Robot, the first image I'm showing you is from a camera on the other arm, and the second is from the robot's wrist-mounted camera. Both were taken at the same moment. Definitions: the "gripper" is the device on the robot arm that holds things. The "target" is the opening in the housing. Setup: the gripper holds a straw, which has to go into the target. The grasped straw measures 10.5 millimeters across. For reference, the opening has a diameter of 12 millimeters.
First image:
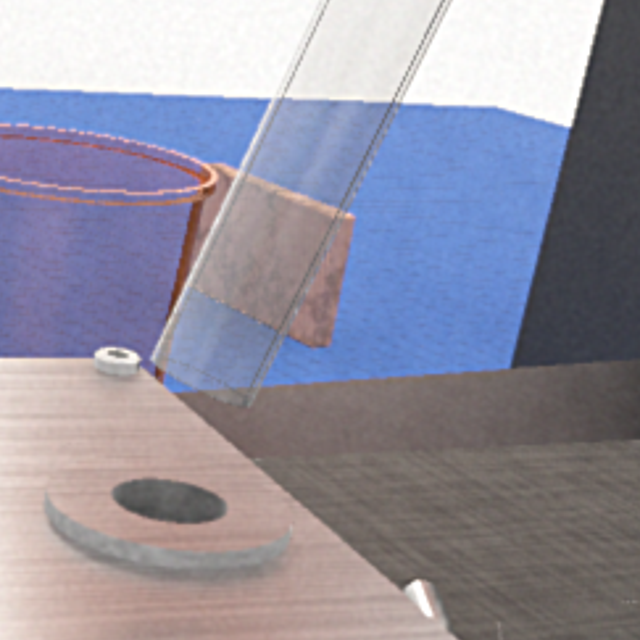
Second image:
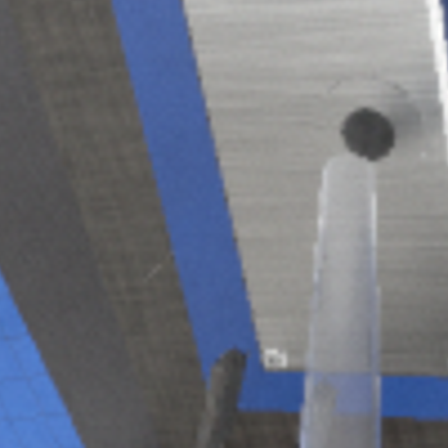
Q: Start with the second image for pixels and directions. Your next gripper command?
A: Tilt the straw's rear end 18.0° to the left, pivoting on its leading end. Shift the straw 4 mm toward the top of the picture. Then push it straight in.
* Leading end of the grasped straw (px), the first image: [201, 381]
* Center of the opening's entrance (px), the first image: [169, 500]
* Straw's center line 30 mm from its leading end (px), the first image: [349, 74]
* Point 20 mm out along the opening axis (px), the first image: [199, 305]
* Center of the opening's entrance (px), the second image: [368, 134]
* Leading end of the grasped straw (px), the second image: [348, 176]
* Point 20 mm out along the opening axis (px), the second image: [337, 173]
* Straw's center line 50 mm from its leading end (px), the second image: [344, 306]
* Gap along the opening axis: 14 mm
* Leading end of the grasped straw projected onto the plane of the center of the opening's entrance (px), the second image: [369, 150]
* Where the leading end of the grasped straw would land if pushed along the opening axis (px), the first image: [180, 514]

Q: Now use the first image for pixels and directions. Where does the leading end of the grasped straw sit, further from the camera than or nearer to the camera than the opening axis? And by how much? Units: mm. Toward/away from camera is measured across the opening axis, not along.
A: Nearer, 3 mm

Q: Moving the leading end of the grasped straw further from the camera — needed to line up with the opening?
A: Yes
